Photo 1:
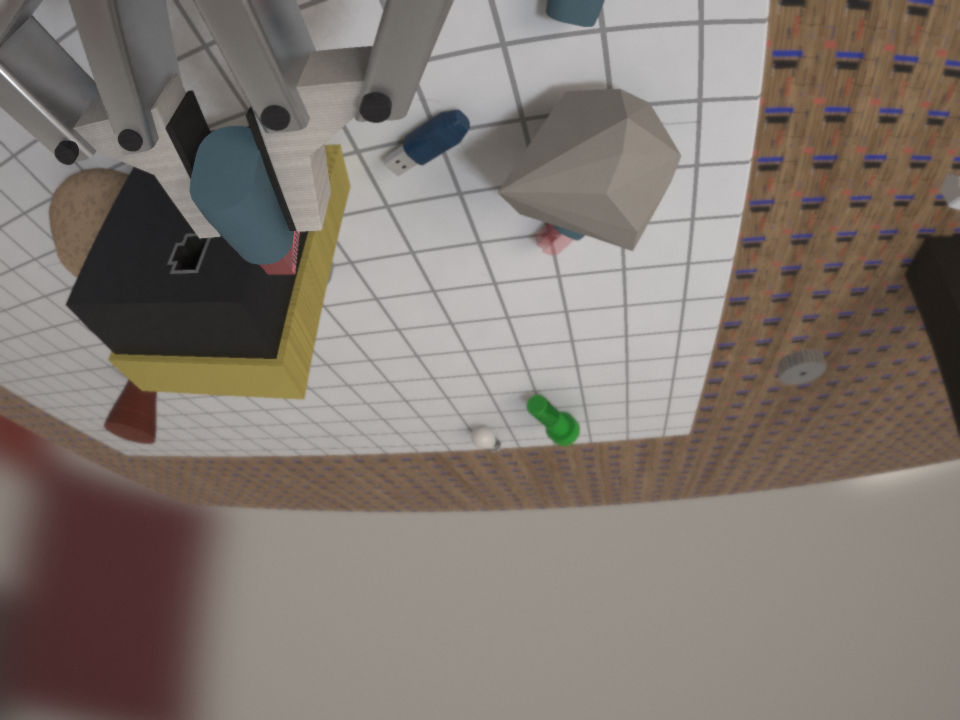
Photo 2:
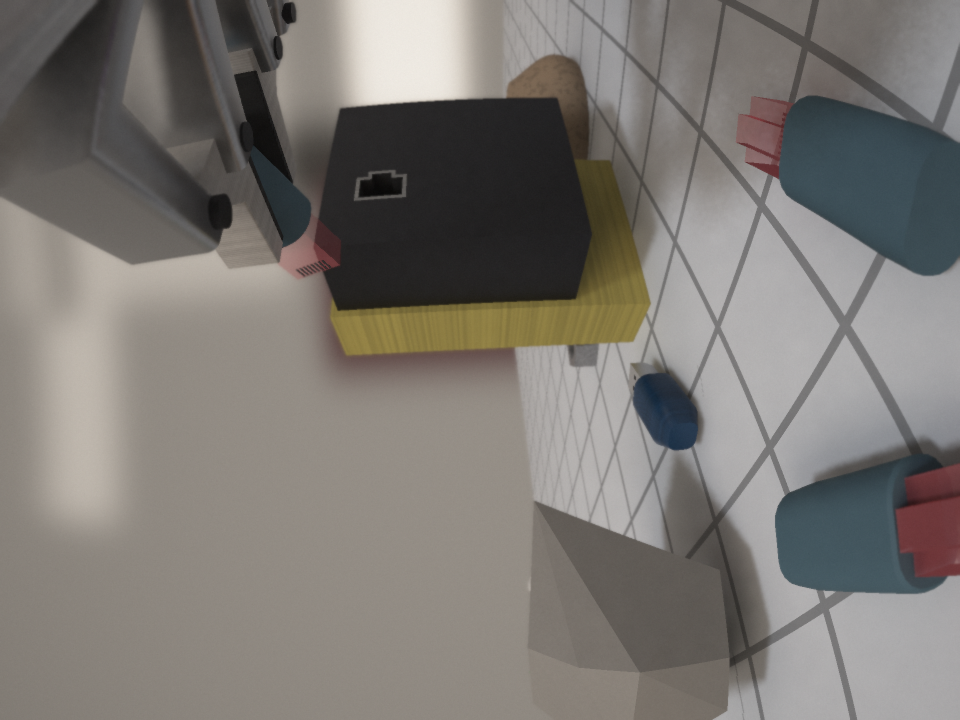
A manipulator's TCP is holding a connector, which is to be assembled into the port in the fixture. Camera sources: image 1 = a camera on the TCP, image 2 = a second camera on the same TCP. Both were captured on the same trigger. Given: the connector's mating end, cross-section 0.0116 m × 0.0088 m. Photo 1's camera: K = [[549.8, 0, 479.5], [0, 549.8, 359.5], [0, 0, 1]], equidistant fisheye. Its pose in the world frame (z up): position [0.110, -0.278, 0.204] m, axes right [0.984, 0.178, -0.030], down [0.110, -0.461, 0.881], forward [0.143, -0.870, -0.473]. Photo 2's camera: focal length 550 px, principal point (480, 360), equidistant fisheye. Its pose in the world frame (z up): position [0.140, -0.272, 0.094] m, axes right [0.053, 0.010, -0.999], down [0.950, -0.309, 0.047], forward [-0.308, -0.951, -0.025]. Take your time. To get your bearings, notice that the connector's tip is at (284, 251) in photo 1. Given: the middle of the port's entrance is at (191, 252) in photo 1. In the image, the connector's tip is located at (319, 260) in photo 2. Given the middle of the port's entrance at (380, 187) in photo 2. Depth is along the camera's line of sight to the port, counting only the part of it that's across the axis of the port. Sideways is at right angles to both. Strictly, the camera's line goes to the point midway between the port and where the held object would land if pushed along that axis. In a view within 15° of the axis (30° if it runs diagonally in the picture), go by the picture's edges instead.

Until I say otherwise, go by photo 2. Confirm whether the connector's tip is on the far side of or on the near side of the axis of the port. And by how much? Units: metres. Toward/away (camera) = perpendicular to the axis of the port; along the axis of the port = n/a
Near side, 0.0310 m

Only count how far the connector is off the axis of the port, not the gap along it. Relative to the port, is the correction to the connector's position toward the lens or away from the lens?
Away from the lens

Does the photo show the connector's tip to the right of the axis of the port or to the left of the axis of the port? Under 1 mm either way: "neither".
Left

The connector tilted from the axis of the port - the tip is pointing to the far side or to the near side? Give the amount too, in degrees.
Far side, 1°

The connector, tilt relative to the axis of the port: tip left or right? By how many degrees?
Right, 21°

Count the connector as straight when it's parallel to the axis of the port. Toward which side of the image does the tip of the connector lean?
Right
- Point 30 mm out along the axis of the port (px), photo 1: (145, 176)
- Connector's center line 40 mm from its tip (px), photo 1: (229, 174)
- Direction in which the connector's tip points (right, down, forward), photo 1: [-0.10, 0.14, 0.99]
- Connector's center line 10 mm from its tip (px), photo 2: (294, 239)
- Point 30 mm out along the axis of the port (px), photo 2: (364, 100)
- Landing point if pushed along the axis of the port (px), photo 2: (331, 290)
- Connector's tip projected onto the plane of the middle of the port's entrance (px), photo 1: (297, 280)
